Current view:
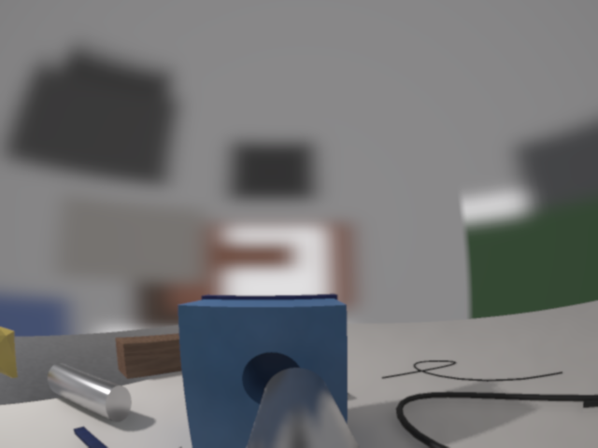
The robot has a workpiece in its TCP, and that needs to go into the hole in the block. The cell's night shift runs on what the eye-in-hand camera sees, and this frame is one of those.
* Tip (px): (296, 398)
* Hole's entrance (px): (272, 380)
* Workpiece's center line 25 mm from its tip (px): (298, 416)
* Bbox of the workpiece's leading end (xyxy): [263, 367, 329, 426]
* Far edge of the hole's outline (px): (270, 407)
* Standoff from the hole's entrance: 21.3 mm
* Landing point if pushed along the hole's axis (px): (296, 383)
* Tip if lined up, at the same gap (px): (269, 395)
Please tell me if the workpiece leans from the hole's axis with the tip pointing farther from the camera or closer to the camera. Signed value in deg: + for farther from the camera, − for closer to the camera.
+6
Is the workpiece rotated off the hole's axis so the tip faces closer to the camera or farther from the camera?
Farther
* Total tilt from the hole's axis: 6°
